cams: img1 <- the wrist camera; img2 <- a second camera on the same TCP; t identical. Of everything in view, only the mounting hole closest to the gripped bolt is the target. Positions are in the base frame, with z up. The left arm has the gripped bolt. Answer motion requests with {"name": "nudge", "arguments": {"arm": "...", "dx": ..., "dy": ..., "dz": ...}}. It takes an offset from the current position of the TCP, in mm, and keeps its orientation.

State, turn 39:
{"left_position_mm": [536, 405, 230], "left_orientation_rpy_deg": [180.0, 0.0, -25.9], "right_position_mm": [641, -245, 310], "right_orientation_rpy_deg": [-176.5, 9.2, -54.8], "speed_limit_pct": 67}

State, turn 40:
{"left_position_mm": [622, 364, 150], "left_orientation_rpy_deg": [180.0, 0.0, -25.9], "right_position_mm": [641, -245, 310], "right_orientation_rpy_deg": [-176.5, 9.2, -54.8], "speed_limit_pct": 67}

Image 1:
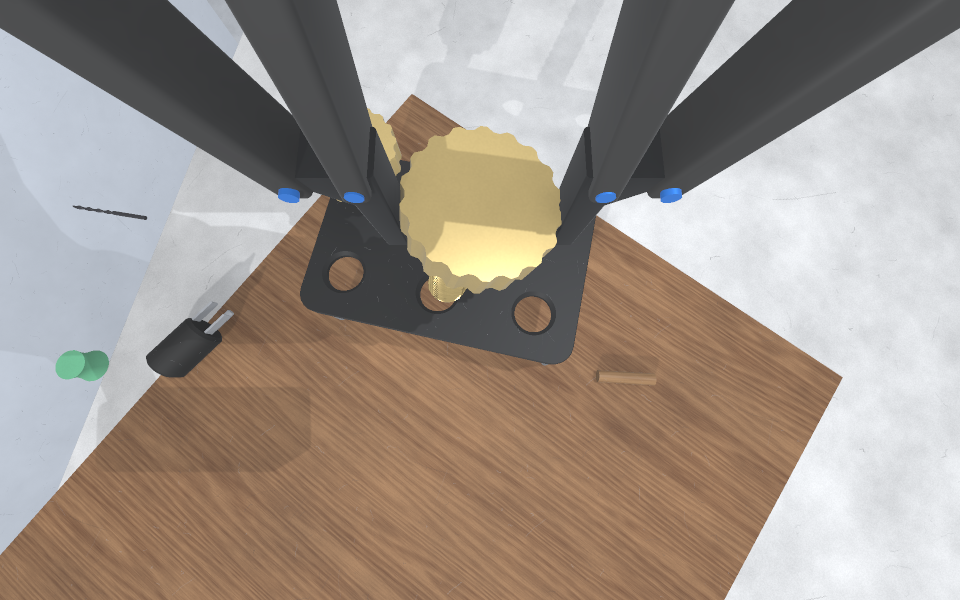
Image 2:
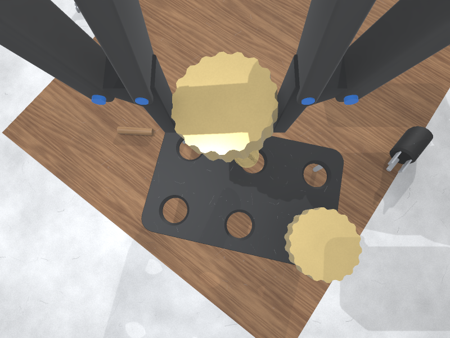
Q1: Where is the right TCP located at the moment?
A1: [641, -245, 310]
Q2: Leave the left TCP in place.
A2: {"name": "nudge", "arguments": {"arm": "left", "dx": 0, "dy": 0, "dz": 0}}
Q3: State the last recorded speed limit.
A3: 67%
